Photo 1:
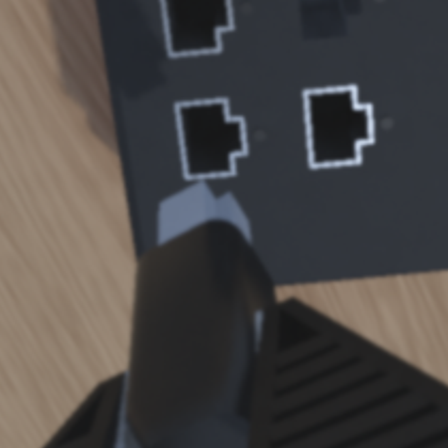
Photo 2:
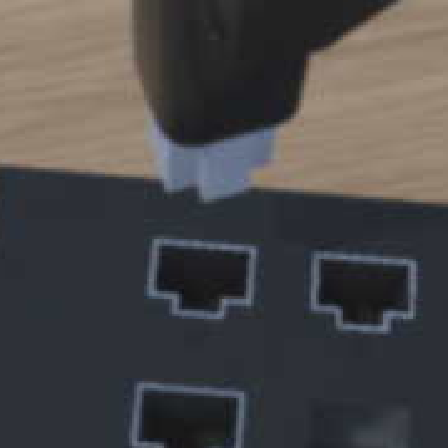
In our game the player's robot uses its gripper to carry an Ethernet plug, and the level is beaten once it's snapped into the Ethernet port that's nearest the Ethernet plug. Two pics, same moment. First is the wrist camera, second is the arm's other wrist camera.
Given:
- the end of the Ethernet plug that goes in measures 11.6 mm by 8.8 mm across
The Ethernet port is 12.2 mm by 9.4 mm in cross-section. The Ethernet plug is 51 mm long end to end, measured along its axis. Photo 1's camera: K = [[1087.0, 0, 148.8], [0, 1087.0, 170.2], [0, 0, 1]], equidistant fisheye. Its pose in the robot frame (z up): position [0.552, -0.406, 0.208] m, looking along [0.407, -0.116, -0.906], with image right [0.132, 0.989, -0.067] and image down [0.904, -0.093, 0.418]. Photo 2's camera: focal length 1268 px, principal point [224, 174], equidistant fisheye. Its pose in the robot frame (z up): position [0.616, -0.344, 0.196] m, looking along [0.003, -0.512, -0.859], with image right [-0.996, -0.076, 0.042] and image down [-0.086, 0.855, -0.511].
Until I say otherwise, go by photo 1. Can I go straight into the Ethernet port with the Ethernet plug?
No. Swing the Ethernet plug's back end 2° to the left, pivoting on its tip. Roll it 23° clockwise, as seen from its back end. Then guide it straight in.
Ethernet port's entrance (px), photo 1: [205, 139]
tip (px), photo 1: [203, 225]
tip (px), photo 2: [209, 153]
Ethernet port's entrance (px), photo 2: [202, 271]
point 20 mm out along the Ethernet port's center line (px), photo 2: [206, 194]
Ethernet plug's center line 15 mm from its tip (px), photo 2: [216, 79]
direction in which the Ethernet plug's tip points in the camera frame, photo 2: [-0.05, 0.47, 0.88]
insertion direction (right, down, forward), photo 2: [-0.04, 0.51, 0.86]
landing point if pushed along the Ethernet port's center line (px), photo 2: [202, 273]
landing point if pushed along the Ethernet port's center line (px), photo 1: [207, 139]

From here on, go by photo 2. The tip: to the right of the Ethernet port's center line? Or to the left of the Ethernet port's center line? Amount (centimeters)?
0.00 cm
